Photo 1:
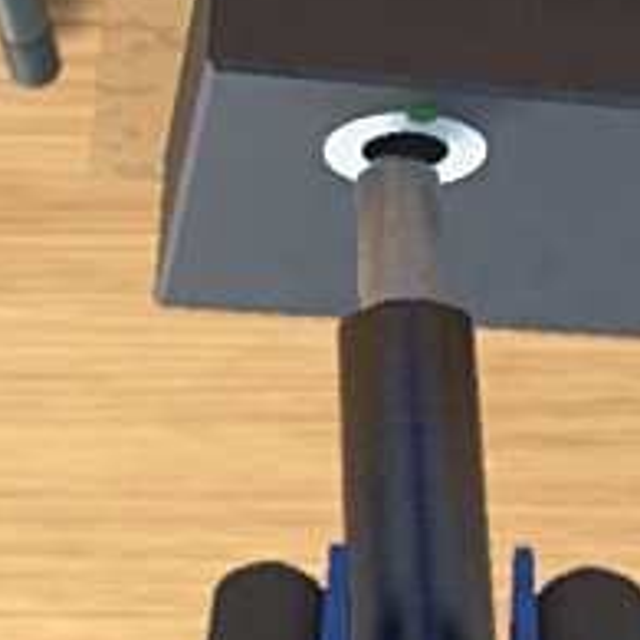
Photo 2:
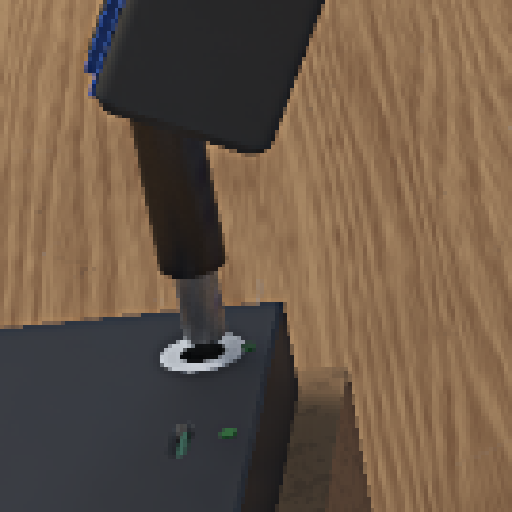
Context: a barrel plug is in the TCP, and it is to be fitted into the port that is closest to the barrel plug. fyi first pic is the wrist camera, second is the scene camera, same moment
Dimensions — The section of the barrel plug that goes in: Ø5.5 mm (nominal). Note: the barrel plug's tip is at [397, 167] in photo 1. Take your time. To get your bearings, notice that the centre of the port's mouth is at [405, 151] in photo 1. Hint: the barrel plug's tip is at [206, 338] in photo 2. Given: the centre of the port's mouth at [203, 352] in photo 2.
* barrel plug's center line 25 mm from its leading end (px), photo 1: [417, 557]
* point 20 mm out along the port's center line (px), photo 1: [407, 450]
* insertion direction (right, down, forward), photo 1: [-0.02, -0.85, 0.52]
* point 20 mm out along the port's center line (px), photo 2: [175, 210]
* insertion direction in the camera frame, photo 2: [0.05, 0.89, 0.46]
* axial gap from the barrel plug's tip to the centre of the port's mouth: 1.6 mm
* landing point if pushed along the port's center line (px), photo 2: [209, 349]
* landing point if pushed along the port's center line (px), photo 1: [397, 145]

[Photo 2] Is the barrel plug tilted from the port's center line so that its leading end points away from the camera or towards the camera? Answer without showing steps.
away

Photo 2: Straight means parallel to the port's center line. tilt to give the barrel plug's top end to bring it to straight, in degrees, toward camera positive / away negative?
-2°

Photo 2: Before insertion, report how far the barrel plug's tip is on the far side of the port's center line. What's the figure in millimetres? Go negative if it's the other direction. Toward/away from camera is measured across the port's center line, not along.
+0.5

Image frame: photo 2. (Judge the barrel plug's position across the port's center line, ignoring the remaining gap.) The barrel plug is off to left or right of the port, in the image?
Right

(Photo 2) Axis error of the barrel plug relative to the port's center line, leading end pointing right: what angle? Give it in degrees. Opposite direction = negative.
0

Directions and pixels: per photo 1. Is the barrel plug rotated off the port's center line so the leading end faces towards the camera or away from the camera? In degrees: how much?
0°
